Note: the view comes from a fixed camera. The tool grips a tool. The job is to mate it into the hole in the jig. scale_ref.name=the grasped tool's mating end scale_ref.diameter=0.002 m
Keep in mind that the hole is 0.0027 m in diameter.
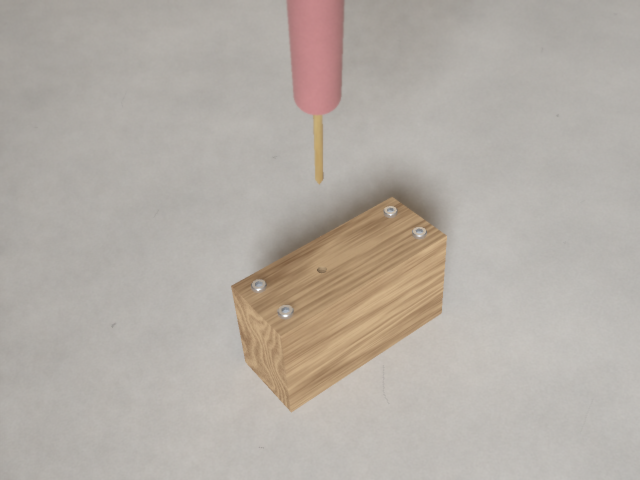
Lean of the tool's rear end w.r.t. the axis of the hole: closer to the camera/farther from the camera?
closer
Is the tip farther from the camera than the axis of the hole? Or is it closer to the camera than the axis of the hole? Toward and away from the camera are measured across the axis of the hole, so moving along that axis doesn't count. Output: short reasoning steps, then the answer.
Tip at (319,183), hole at (322,269)
Gap along the axis ≈ 30.9 mm
Pushed straight in, it lands at (325,273)
Its miss has a component of 4.3 px closer to the camera
Scale that way ≈ 2.56 px/mm
Offset = 4.3 / 2.56 = 1.7 mm
=> closer
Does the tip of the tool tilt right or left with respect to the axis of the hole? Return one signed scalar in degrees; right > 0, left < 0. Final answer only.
-1
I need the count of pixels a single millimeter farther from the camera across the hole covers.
2.5
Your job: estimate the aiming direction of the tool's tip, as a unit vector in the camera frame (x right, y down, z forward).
[0.01, 0.38, 0.93]
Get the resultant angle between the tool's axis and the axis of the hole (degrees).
26 degrees
